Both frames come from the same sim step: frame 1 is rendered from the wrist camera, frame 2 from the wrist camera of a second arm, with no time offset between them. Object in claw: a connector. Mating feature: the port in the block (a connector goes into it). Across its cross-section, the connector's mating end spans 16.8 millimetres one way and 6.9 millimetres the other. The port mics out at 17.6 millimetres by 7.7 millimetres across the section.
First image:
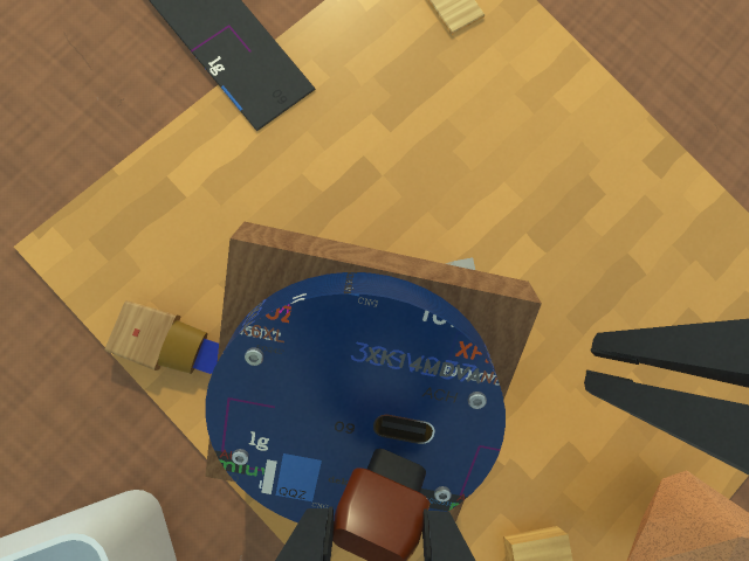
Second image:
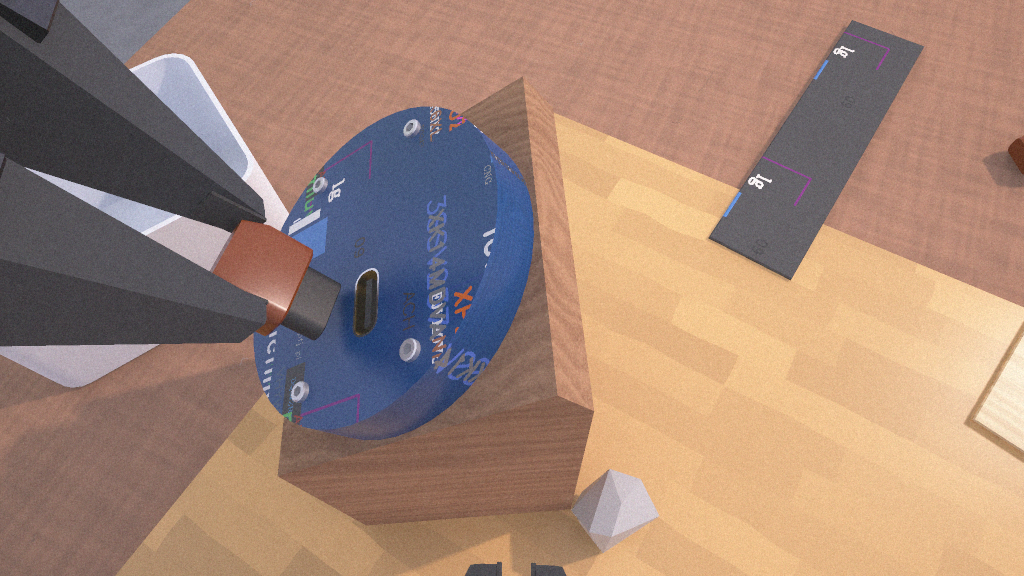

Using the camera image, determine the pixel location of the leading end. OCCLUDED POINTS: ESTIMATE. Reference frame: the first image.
[399, 462]

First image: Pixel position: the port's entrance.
[403, 429]

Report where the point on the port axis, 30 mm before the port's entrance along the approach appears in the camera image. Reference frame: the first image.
[406, 510]

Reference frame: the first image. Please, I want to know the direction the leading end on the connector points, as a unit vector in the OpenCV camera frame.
[0.33, -0.54, 0.77]

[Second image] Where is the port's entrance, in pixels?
[365, 301]

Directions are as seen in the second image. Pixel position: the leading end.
[327, 311]

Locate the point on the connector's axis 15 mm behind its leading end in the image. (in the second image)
[272, 283]

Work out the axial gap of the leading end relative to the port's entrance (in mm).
4

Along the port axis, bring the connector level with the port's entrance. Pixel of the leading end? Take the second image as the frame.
[340, 316]

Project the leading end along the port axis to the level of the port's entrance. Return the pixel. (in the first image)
[399, 453]

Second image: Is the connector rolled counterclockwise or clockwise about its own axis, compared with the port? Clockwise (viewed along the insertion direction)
clockwise

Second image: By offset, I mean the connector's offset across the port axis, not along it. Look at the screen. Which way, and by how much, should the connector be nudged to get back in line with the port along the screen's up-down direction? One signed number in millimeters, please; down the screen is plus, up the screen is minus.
-6 mm

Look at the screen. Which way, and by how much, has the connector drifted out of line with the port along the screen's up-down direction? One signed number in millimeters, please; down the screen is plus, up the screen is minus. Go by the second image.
+6 mm

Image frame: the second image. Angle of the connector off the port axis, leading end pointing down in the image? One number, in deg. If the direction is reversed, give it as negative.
+5

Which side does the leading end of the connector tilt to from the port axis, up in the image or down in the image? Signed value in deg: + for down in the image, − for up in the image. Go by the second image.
+5

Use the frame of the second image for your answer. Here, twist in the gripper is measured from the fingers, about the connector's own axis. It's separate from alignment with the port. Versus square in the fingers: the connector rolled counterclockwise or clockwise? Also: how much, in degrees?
12° clockwise

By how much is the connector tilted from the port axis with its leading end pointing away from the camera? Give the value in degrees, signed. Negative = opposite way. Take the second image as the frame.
-20

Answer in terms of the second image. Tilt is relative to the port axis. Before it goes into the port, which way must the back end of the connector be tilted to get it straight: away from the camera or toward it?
The back end must be tilted 20° toward the camera.

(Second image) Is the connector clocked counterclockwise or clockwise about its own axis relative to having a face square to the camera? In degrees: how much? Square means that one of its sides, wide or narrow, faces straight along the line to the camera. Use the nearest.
32° counterclockwise

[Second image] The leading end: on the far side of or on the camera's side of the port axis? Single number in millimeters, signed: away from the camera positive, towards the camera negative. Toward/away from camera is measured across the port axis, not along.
+7

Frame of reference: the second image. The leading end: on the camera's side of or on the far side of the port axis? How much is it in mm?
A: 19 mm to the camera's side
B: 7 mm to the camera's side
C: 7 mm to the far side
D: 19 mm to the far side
C

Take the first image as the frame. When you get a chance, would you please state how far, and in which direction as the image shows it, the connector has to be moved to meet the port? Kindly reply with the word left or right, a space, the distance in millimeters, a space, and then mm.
right 2 mm
